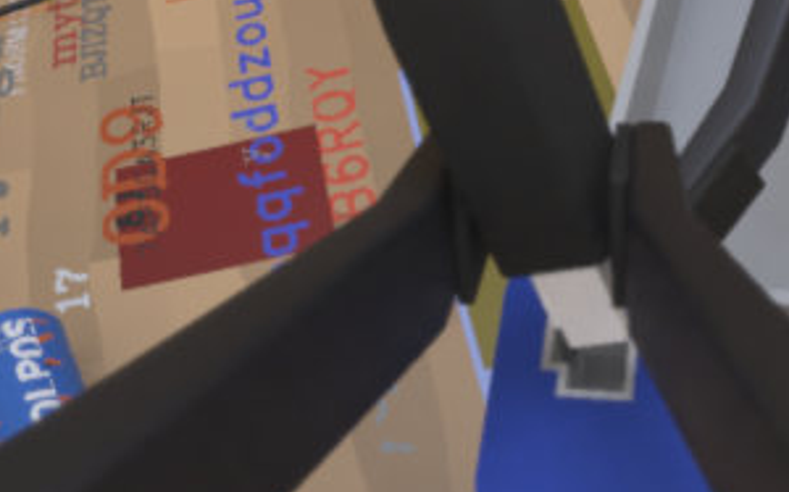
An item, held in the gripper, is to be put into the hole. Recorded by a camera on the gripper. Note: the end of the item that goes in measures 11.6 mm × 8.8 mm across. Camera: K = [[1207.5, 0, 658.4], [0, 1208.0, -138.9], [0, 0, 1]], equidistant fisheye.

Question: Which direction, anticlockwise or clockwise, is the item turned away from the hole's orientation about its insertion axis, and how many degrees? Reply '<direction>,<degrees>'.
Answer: anticlockwise,4
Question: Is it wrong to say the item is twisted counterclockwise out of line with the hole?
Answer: No
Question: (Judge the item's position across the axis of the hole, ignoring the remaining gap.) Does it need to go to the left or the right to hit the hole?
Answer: left
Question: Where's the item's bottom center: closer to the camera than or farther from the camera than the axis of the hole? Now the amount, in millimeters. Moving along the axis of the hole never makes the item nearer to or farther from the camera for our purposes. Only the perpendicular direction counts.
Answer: Farther, 0.2 mm
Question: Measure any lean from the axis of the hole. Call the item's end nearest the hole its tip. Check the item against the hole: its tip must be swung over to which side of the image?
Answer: Left
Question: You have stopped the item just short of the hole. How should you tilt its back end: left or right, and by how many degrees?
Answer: Right, 12°
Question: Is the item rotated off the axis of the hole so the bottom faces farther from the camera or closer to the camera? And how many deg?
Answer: Closer, 16°
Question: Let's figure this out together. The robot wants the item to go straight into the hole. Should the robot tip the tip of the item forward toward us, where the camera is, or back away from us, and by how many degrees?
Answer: Back away from us, 16 degrees.
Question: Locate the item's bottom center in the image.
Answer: (604, 307)
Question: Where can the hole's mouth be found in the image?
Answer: (599, 346)
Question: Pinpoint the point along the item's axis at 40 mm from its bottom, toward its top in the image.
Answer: (484, 28)
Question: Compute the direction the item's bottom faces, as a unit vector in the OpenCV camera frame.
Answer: [0.26, 0.87, 0.43]
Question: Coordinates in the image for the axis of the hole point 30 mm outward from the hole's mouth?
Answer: (583, 215)
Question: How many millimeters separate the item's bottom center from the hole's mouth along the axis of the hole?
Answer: 9.6 mm
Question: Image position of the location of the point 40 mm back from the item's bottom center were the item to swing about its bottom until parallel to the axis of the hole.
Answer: (581, 92)
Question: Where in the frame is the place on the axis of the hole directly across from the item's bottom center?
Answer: (594, 309)
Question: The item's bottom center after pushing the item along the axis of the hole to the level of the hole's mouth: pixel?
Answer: (608, 344)
